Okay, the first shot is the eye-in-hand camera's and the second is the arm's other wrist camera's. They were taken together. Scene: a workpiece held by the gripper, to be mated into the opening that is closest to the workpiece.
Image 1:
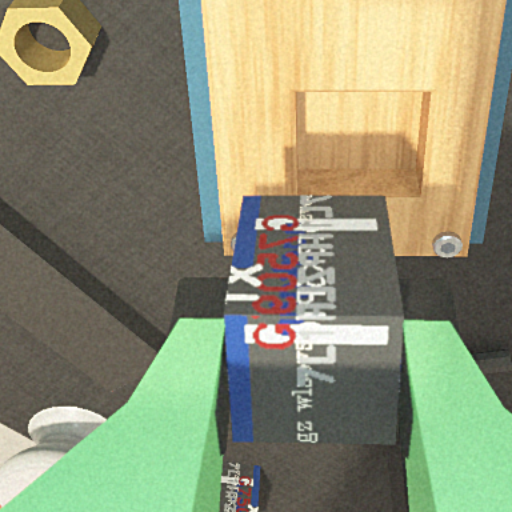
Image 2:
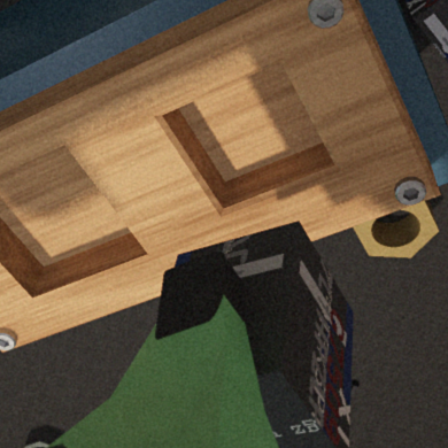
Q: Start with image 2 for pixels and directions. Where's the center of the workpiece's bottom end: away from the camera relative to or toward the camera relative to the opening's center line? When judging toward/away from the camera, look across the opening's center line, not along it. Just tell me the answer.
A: Away
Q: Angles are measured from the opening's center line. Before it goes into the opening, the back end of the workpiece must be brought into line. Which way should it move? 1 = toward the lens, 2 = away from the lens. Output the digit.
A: 1
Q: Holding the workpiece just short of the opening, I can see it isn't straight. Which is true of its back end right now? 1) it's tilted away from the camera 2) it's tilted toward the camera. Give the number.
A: 1
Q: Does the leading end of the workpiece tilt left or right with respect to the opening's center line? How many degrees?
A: Right, 7°
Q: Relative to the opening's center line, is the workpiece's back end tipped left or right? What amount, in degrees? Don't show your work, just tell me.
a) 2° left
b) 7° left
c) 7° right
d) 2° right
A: b
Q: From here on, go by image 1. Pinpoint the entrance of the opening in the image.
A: [361, 150]
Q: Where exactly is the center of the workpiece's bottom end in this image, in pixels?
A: [313, 253]
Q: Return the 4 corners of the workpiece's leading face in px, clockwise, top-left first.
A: [242, 194], [385, 195], [379, 308], [248, 306]
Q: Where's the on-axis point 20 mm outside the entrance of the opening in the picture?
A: [366, 210]
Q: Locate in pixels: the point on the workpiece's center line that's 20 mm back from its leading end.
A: [313, 329]
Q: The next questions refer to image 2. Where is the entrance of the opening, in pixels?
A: [249, 143]
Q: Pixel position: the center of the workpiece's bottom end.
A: [266, 283]
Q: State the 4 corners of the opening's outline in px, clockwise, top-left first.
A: [161, 118], [280, 64], [335, 168], [222, 211]
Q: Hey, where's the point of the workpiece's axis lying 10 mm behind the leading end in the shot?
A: [259, 325]
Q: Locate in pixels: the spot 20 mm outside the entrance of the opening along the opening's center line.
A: [247, 199]
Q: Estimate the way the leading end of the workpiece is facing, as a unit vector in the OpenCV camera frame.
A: [0.16, -0.63, 0.76]
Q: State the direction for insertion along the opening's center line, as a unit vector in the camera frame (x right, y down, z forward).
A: [0.05, -0.59, 0.81]
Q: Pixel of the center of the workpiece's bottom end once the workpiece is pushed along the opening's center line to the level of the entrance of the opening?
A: [266, 179]
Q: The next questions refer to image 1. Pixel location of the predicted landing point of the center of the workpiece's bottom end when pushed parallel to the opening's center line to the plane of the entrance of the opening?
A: [313, 146]
